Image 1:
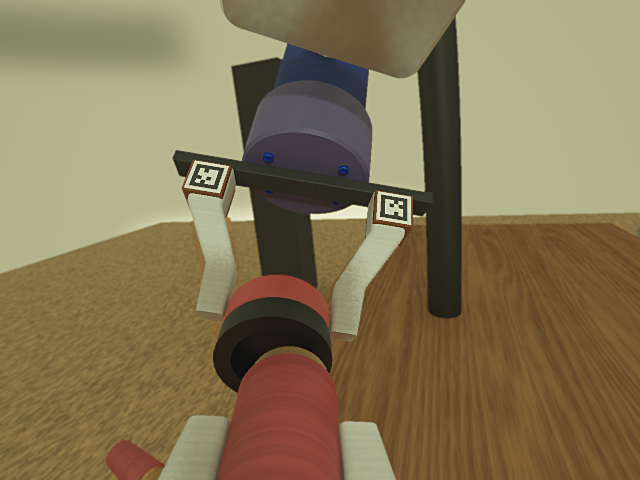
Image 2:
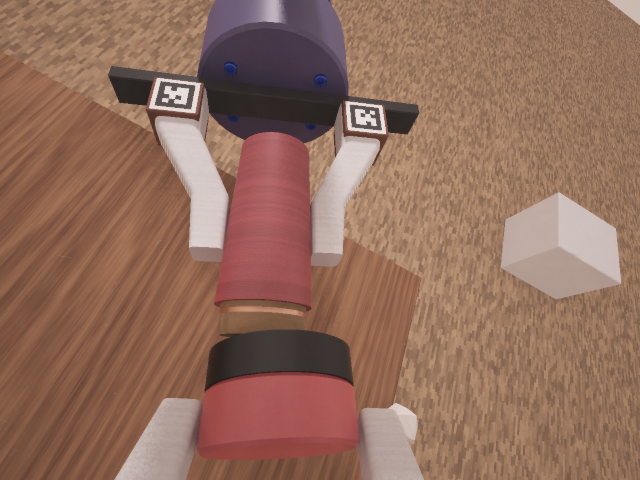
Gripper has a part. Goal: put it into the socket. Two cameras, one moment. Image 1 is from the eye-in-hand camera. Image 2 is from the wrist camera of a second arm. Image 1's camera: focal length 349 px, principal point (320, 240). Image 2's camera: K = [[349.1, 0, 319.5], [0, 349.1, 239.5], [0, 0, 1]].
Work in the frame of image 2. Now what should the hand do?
Swing the part's back end 3° left and 17° away from the camera, pivoting on its tip. Shift the part 5.9 mm right and 1.2 mm toward the camera. Then guide it straight in.
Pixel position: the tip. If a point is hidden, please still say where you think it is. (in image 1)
(289, 381)
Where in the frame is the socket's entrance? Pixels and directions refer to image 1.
(273, 362)
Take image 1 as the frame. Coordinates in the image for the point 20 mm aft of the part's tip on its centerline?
(285, 425)
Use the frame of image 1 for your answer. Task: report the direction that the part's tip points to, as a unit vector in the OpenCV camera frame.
[-0.03, -0.19, 0.98]
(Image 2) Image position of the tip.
(261, 336)
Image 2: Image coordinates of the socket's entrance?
(281, 355)
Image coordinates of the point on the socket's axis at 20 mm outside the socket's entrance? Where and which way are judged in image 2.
(281, 292)
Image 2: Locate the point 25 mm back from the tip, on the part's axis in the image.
(267, 256)
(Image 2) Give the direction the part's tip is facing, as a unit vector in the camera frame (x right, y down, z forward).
[-0.03, 0.94, -0.33]
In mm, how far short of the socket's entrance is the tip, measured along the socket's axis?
6.0 mm
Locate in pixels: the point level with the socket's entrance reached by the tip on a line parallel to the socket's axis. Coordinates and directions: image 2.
(260, 356)
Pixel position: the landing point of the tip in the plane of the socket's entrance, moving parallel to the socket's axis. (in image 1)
(290, 366)
